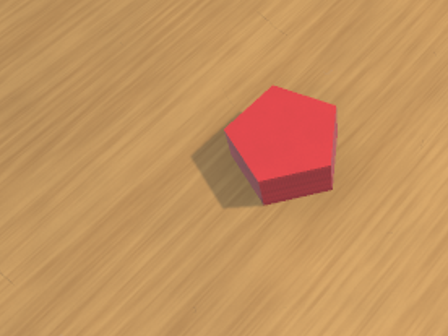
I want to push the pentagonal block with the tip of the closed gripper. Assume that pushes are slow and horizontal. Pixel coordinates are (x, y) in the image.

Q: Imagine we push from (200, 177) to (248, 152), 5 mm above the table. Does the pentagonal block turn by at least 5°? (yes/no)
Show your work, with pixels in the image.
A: In the image, it goes mostly right.
The center of mass is at (286, 145). Projected to the push's height, it's at (287, 153).
The push's line passes above the center of mass.
Pushing right, above the center of mass, turns it clockwise.
Answer: yes
